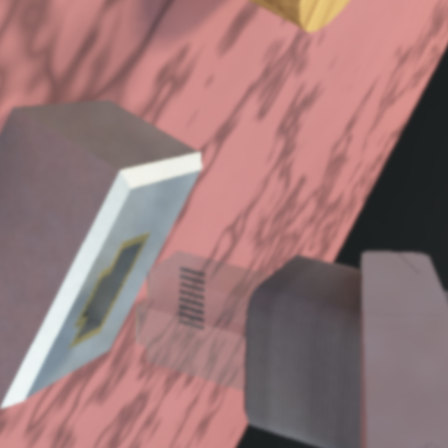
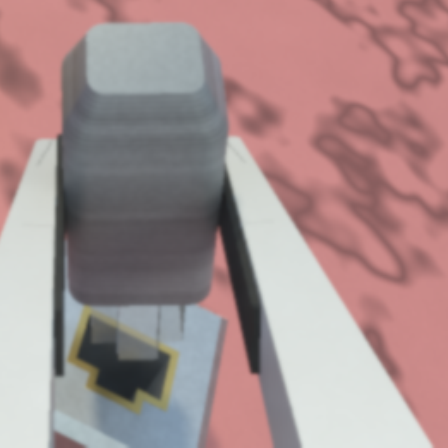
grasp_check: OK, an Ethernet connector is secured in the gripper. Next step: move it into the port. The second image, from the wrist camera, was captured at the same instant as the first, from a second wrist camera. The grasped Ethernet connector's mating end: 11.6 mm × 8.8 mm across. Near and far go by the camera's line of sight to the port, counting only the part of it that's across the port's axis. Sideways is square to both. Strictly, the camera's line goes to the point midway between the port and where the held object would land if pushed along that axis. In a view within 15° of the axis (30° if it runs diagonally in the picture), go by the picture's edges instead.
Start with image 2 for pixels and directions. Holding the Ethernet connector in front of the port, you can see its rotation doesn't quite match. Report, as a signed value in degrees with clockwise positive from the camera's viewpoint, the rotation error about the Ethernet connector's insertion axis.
-17.6 degrees
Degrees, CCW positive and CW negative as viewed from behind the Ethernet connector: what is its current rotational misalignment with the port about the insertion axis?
17.6°
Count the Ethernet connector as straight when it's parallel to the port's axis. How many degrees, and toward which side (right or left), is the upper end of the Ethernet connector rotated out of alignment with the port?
14.5° to the left
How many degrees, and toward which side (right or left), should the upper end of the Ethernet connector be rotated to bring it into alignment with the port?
14.5° to the right
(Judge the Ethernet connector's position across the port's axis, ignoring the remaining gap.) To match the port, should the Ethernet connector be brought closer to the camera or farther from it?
Closer
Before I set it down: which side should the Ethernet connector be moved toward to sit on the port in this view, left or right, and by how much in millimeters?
Right, 1.4 millimeters
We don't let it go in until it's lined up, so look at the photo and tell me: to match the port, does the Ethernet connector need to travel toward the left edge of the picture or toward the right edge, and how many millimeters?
Toward the right edge, 1.4 mm
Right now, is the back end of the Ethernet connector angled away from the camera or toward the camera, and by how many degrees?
Toward the camera, 16.6 degrees
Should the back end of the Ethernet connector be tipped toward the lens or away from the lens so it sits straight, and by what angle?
Away from the lens, 16.6°
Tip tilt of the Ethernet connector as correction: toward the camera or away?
As correction, the tip should be tilted 16.6° toward the camera.
